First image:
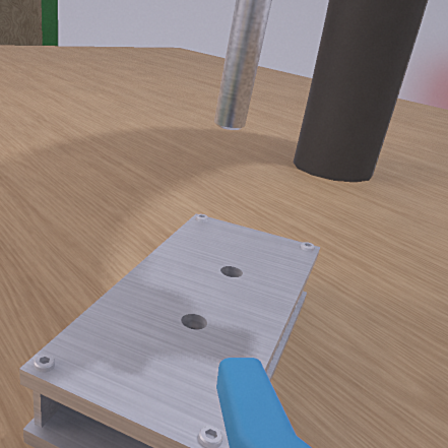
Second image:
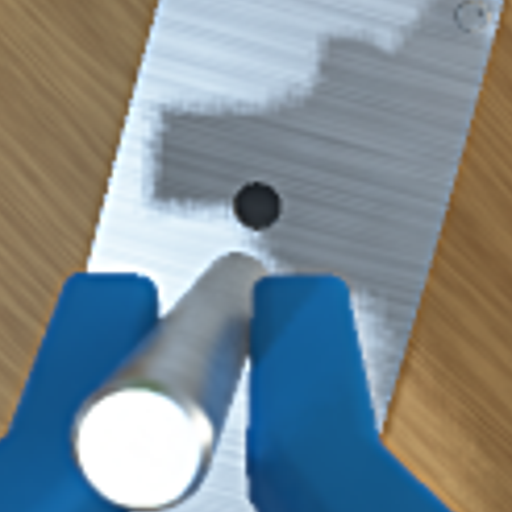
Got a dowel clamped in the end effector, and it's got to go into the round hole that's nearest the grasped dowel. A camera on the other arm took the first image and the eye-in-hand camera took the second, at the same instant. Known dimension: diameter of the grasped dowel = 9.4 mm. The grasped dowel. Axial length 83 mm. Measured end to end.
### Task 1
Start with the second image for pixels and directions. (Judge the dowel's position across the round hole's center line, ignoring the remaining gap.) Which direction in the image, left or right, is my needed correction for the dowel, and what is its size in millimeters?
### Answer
Right, 1 mm
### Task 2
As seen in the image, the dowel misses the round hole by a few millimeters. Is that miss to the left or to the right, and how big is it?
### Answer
To the left, 1 mm
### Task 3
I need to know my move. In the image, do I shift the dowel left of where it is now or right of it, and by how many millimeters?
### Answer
Right of it, 1 mm
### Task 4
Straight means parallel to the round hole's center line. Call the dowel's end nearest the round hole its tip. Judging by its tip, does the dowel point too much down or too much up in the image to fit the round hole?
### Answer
down
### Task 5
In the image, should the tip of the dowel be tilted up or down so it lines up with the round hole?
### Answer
up
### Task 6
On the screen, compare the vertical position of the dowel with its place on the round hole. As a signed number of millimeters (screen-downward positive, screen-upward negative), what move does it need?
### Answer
-3 mm
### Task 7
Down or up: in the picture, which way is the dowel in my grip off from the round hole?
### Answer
down
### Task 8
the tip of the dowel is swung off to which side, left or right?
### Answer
right
